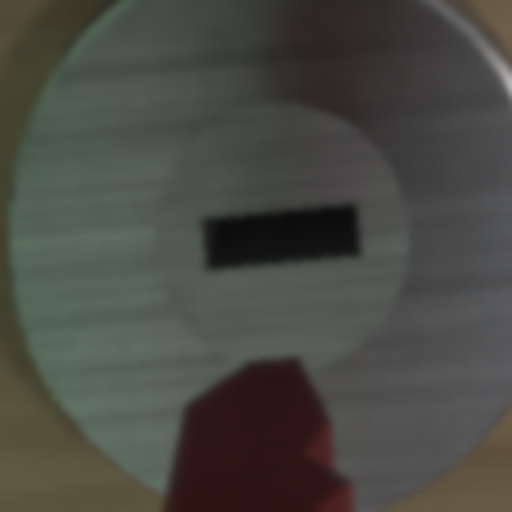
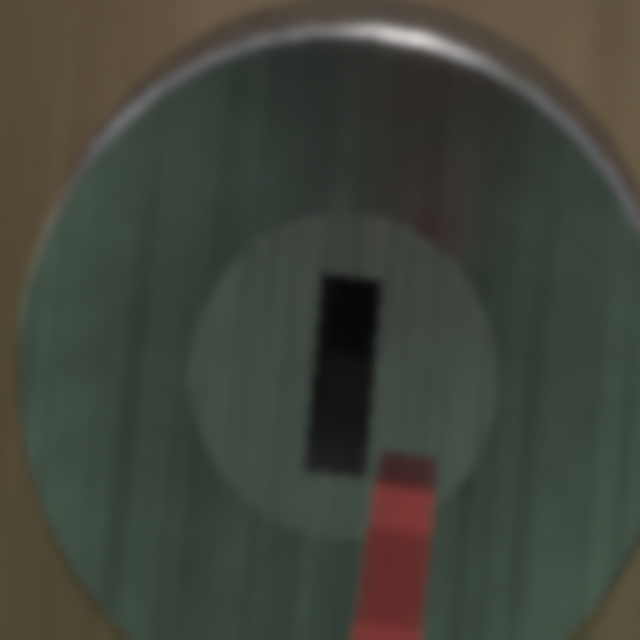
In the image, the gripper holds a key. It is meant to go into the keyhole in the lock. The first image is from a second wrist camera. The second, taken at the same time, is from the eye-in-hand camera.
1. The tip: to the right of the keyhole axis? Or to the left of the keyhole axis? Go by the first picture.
right

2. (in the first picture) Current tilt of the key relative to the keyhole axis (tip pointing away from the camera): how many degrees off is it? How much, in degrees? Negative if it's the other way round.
1

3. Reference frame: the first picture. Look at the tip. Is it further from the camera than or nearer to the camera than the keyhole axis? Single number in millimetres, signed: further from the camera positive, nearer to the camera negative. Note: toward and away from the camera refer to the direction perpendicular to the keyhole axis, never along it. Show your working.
The first picture: tip at x=276, y=382, keyhole at x=281, y=236
The second picture: tip at x=406, y=485, keyhole at x=343, y=374
Let g be the gap along the axis, d the offset away from the first picture's camera, and s the offset to the right in the first picture
s ≈ 0.7 mm
In the first picture it looks 6.1 mm out along the axis: 0.47 g + 0.88 d - 0.01 s = 6.1
In the second picture it looks 3.3 mm across the axis (right is positive): 0.99 d + 0.15 s = 3.3
Solving: g = 7.0 mm, d = 3.2 mm
Answer: 3.2
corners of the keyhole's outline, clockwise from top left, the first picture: x=200, y=217, x=357, y=201, x=362, y=256, x=205, y=271
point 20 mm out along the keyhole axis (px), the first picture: x=245, y=510
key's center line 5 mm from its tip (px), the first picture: x=268, y=452
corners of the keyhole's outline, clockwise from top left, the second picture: x=320, y=272, x=382, y=278, x=366, y=478, x=303, y=471
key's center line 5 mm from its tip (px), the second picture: x=396, y=570
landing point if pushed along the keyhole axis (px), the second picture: x=414, y=384
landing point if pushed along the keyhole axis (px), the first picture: x=285, y=299
